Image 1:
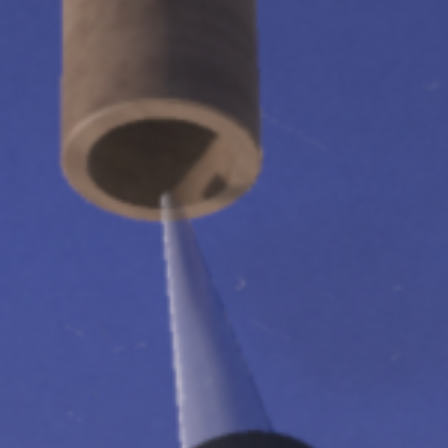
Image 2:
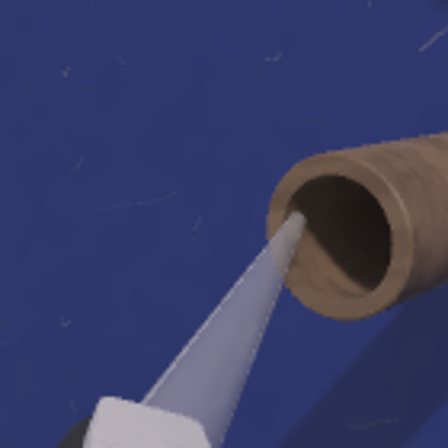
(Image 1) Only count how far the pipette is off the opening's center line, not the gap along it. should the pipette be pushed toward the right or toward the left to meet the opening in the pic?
toward the left
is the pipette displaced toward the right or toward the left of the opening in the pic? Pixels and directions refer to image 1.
toward the right
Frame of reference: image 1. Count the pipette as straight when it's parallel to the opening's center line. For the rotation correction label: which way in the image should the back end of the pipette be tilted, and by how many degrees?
Left, 6.8°
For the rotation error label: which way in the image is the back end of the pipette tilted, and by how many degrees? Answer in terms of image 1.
Right, 6.8°
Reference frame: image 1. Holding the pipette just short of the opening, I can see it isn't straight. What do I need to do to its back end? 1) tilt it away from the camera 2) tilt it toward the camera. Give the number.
1
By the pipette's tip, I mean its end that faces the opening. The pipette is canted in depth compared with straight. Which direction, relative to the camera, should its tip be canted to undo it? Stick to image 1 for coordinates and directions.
Toward the camera
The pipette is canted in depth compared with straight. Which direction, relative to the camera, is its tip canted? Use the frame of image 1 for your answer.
Away from the camera
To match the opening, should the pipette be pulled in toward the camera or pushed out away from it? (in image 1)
Pulled in
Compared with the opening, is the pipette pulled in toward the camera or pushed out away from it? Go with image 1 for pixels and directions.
Pushed out
